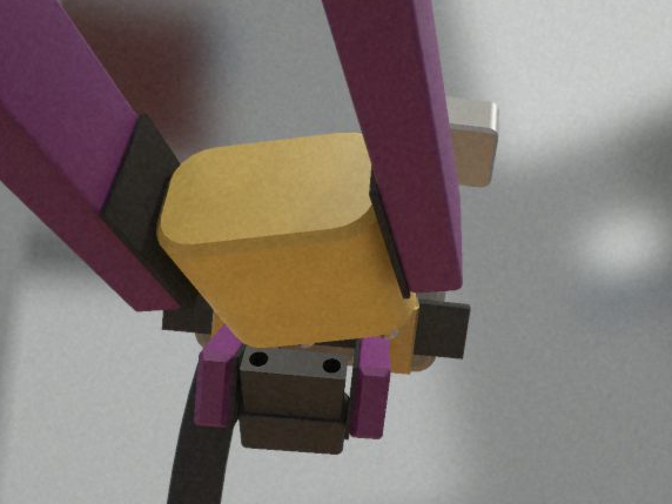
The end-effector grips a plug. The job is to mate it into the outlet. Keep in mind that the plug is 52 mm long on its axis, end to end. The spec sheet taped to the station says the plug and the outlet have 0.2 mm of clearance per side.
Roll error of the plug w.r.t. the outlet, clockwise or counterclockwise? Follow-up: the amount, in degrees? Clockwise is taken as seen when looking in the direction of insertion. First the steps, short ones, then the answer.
Across its leading end, its midline runs from (298, 341) to (398, 331)
Matched to the outlet, that would run from (298, 339) to (398, 333)
So it's rolled about 3° counterclockwise
Answer: 3° counterclockwise

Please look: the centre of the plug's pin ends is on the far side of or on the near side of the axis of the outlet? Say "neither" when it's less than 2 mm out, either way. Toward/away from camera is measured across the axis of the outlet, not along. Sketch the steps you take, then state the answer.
Leading end at (348, 336), outlet at (295, 362)
Gap along the axis ≈ 25.2 mm
Pushed straight in, it lands at (341, 398)
Its miss has a component of 35.2 px to the near side
Scale that way ≈ 3.21 px/mm
Offset = 35.2 / 3.21 = 11.0 mm
Answer: near side

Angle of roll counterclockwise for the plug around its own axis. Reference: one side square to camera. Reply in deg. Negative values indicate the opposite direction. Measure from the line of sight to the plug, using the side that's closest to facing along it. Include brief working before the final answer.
Across its leading end, its midline runs from (298, 341) to (398, 331)
Square to the camera, that would run from (301, 360) to (393, 312)
So it's rolled about 26° clockwise
Answer: -26

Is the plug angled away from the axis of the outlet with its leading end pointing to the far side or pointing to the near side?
far side

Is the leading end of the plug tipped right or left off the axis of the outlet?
right

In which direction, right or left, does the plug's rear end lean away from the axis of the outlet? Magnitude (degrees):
17° left

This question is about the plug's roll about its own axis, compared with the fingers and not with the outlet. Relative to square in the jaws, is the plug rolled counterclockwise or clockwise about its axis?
counterclockwise

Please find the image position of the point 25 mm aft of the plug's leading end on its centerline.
(317, 276)

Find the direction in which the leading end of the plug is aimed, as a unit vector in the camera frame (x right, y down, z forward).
[0.10, 0.57, 0.82]
